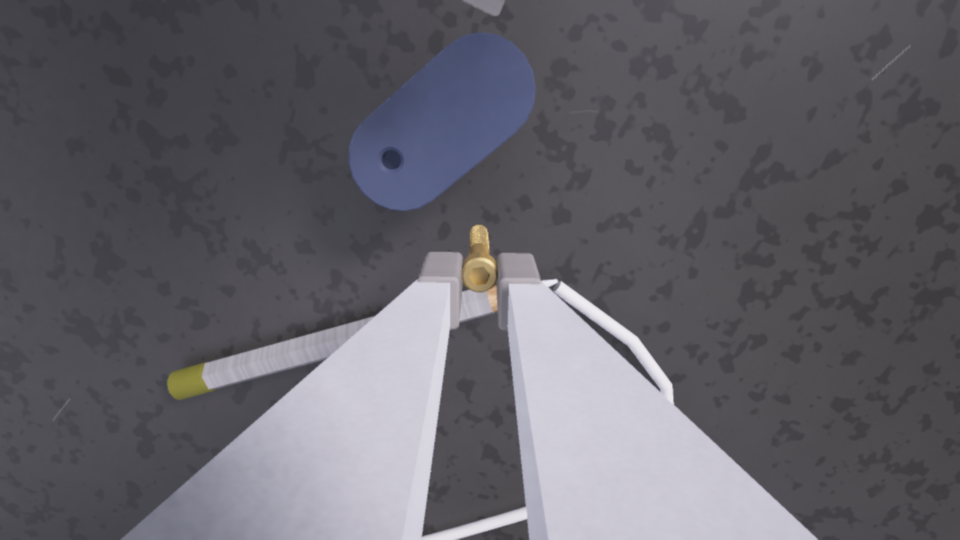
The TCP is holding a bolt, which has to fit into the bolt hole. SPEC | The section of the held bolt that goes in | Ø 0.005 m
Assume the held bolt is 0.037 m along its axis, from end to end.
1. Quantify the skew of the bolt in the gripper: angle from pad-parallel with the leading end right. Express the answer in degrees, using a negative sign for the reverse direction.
-1

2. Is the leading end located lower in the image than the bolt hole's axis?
yes

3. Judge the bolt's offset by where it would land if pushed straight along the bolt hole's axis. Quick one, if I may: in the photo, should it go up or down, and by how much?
Up, 19.5 mm

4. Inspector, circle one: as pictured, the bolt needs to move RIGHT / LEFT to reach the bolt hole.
Left

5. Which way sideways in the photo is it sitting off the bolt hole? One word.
right
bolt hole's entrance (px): (390, 160)
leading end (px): (478, 233)
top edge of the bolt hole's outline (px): (390, 150)
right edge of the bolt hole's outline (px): (400, 160)
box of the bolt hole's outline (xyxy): [380, 150, 400, 170]
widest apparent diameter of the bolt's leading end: 18 px
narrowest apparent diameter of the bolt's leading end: 17 px
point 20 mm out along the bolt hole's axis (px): (376, 172)
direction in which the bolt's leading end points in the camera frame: [-0.01, -0.31, 0.95]

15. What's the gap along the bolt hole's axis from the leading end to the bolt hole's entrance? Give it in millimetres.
Hard to tell when looking along the axis: probably 0 to 11 mm. A look from the side would settle it.
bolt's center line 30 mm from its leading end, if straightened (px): (478, 269)
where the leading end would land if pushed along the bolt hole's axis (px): (479, 231)
